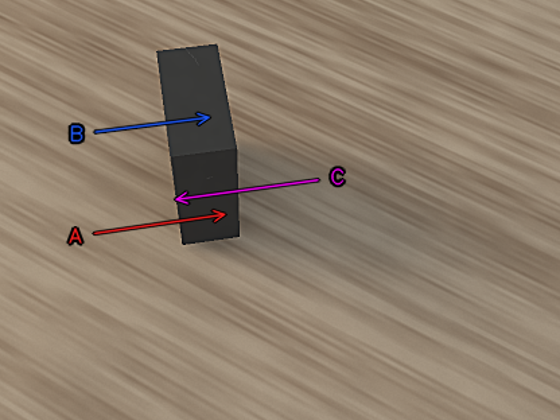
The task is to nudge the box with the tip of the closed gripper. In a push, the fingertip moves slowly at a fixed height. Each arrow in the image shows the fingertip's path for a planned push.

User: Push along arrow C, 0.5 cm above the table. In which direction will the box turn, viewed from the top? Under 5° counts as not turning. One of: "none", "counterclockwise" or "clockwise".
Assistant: clockwise
